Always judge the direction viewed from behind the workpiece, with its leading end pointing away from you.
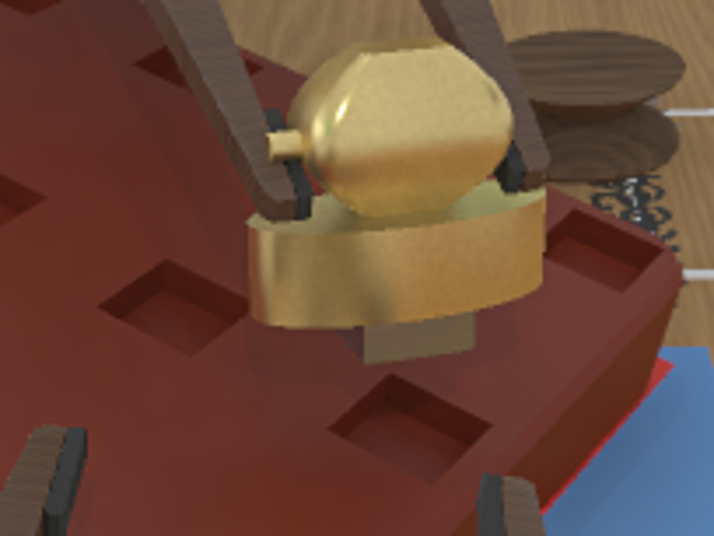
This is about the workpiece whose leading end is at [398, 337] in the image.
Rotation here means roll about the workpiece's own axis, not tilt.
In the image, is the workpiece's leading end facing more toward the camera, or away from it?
away
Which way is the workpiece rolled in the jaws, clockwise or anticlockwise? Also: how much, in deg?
0°
